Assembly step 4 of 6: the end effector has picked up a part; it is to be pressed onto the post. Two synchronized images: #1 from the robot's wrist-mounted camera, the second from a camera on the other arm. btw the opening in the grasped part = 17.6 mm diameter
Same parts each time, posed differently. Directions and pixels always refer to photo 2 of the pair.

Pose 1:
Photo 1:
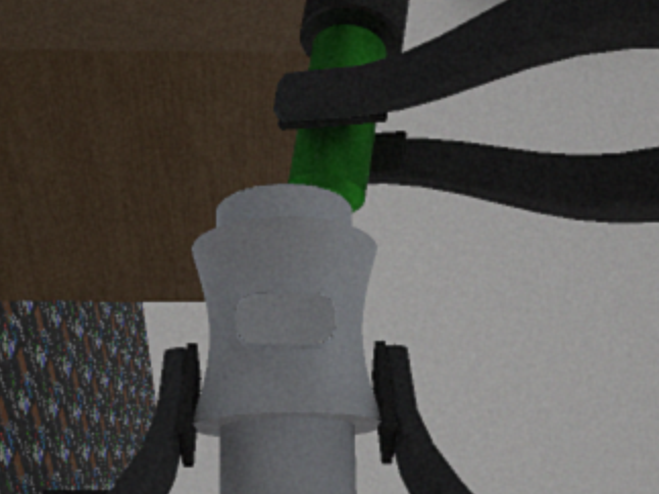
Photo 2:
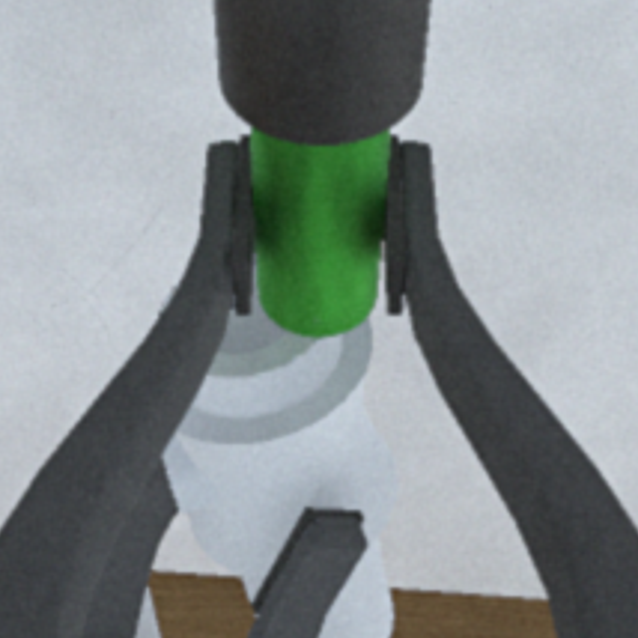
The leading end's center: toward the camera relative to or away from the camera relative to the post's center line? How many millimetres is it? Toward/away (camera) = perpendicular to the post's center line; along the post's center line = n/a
4.5 mm away
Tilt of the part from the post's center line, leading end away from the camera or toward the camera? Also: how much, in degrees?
8 degrees away
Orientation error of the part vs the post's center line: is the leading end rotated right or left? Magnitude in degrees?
9 degrees left
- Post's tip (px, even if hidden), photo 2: (317, 297)
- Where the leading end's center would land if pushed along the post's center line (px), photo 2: (242, 274)
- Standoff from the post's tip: 8.5 mm

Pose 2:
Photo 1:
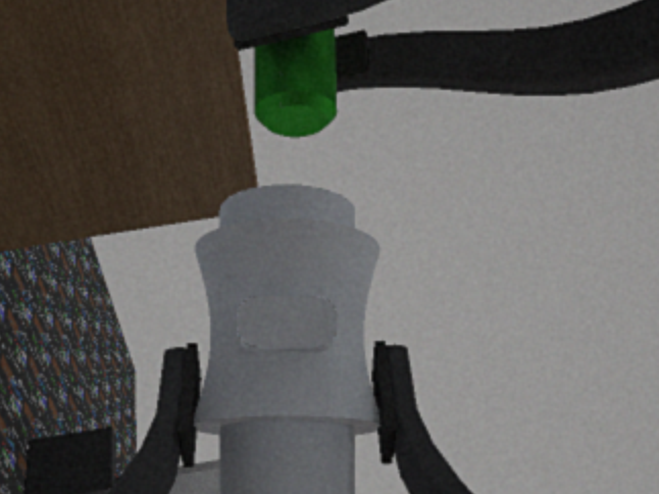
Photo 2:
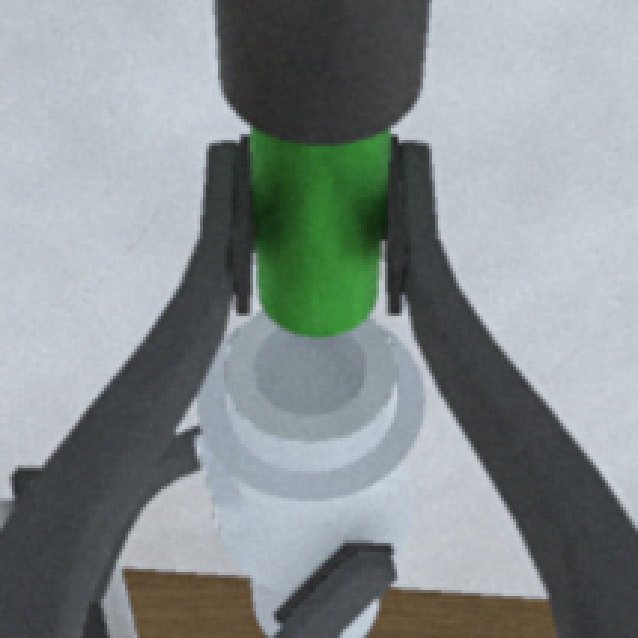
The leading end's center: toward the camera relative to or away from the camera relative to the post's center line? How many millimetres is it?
1.8 mm away
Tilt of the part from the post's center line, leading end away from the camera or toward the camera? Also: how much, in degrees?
1 degree toward
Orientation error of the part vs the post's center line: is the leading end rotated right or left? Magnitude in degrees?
1 degree left
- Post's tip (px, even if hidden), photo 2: (317, 297)
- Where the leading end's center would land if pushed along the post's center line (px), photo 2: (310, 287)
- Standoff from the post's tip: 19.6 mm

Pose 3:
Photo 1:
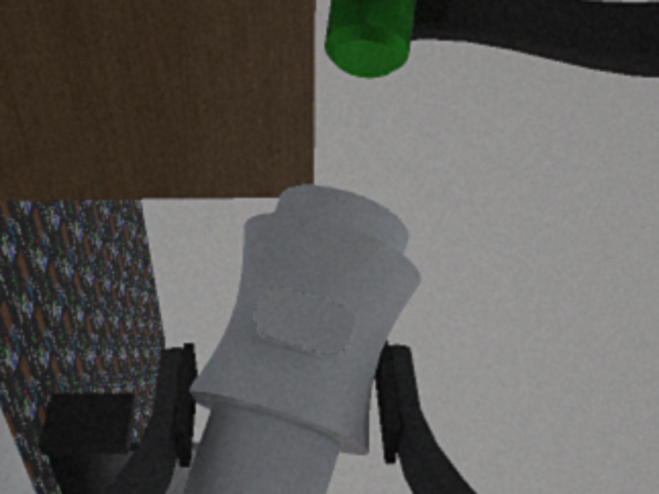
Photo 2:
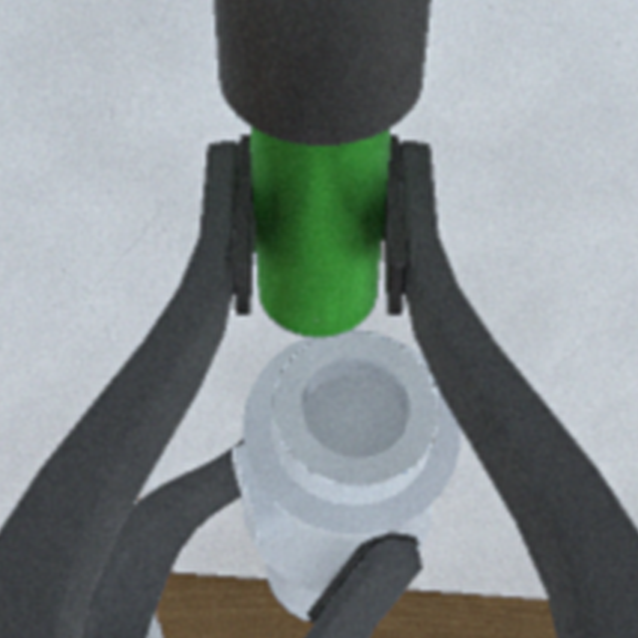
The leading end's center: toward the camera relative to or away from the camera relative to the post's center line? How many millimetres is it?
2.3 mm away
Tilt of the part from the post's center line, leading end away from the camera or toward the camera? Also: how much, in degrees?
9 degrees toward
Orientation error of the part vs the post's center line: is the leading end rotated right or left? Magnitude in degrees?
3 degrees right
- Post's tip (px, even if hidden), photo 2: (317, 297)
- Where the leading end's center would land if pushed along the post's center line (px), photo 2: (363, 286)
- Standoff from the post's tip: 30.9 mm

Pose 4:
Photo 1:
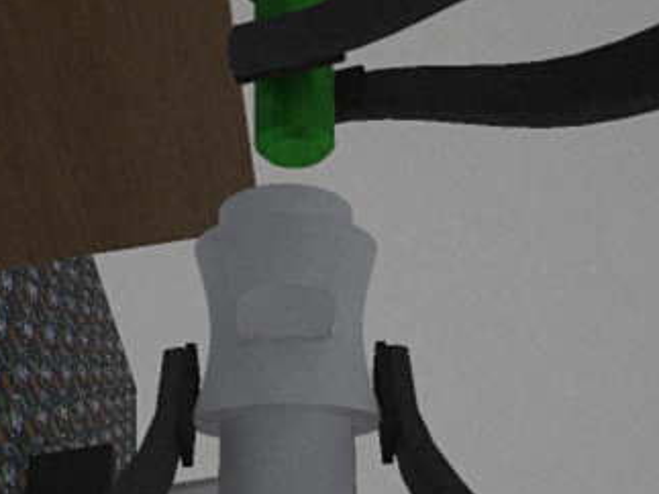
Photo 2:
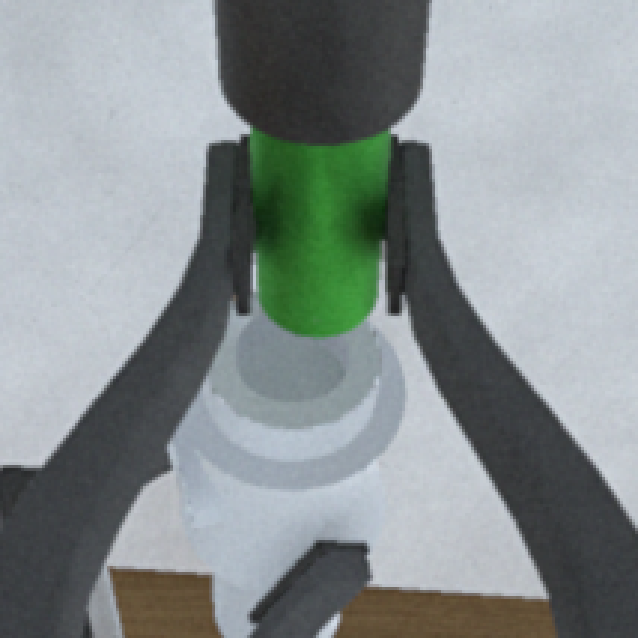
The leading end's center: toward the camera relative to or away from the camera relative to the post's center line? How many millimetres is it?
1.0 mm away
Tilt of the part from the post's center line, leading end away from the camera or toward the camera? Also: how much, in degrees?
0 degrees
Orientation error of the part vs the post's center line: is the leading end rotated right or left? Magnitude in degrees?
2 degrees right
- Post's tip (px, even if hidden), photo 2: (317, 297)
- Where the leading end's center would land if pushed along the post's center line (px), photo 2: (291, 292)
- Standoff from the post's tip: 15.1 mm

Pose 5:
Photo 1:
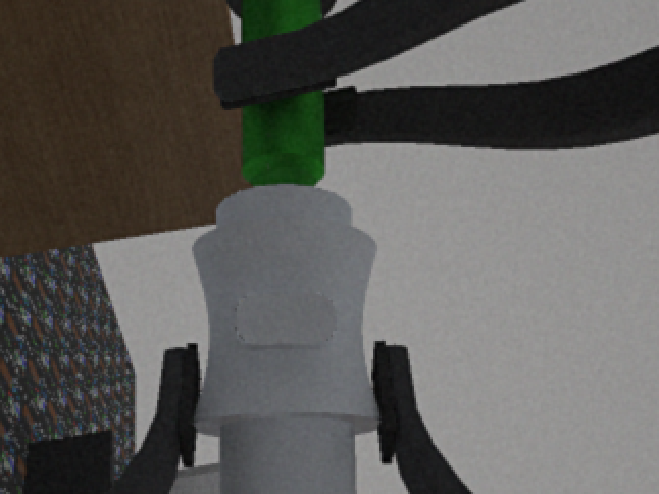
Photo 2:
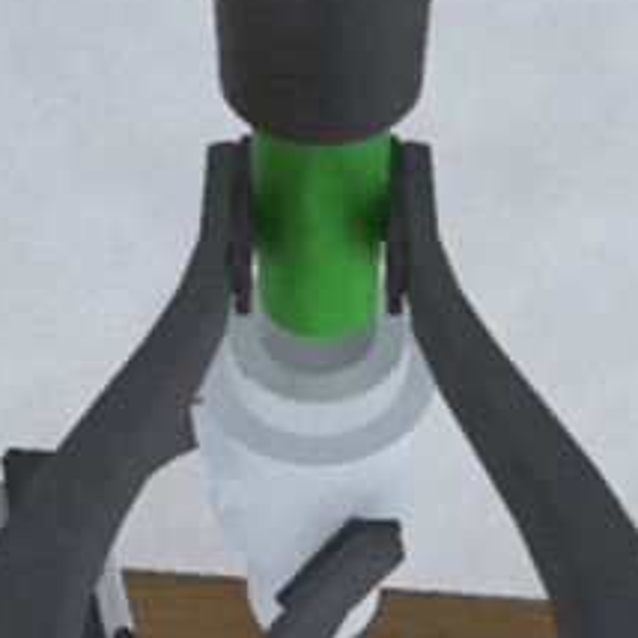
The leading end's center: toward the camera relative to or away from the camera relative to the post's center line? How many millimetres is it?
0.0 mm
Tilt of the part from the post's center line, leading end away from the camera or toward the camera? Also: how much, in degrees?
0 degrees
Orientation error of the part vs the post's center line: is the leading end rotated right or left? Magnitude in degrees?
0 degrees
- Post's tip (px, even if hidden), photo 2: (317, 297)
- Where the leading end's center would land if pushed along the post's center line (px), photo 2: (317, 297)
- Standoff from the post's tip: 6.6 mm

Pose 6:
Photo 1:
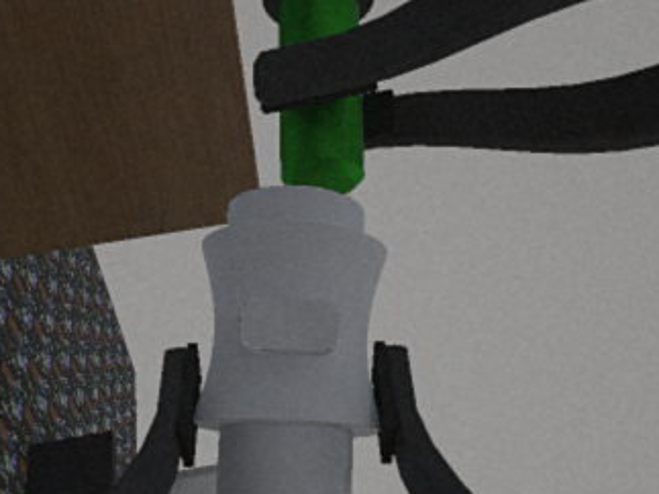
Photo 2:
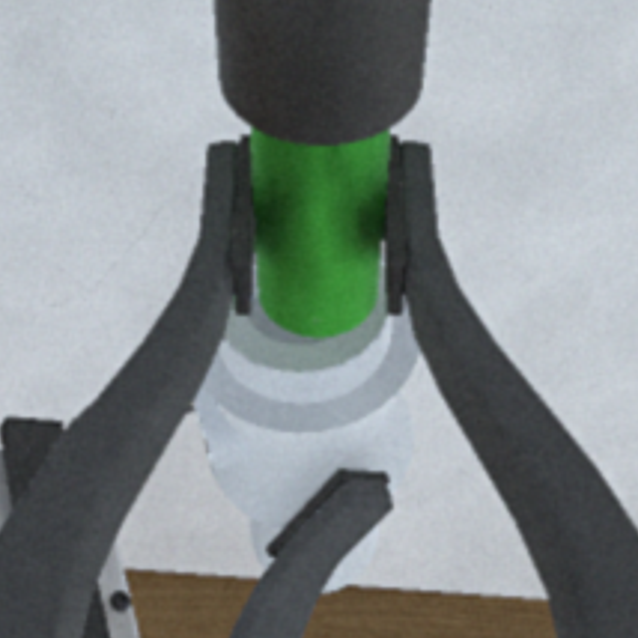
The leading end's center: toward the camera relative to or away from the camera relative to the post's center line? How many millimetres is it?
4.9 mm away
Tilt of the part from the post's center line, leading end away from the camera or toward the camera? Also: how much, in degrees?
4 degrees toward
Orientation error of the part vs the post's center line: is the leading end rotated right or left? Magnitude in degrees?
2 degrees left
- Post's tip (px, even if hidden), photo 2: (317, 297)
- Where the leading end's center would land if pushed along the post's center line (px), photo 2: (301, 270)
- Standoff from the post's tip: 5.5 mm
